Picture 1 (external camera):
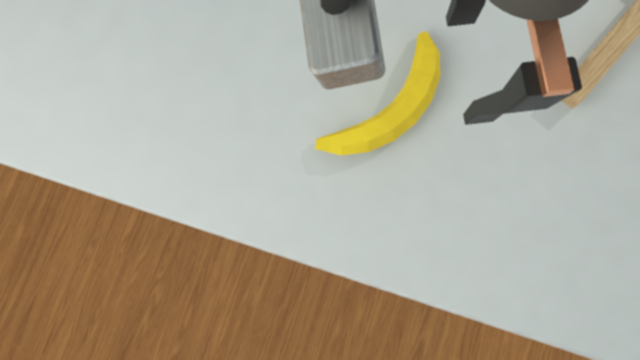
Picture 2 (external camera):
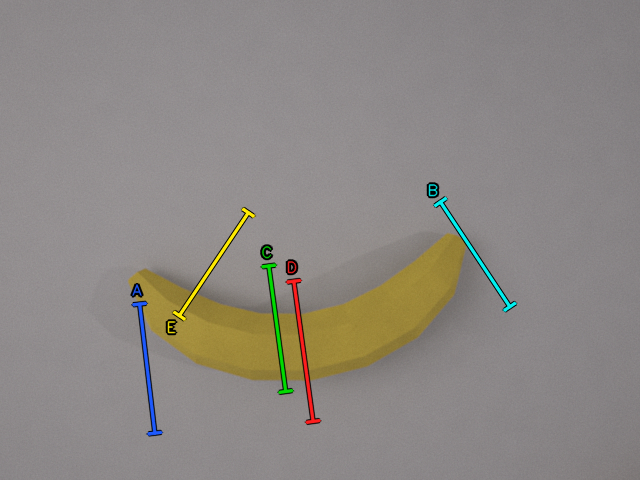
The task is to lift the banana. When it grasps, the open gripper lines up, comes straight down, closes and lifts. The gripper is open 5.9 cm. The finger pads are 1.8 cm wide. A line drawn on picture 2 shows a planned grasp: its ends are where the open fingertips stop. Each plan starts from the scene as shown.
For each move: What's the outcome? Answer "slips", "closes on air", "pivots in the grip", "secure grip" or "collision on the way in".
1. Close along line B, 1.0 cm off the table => slips
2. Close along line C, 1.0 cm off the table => secure grip
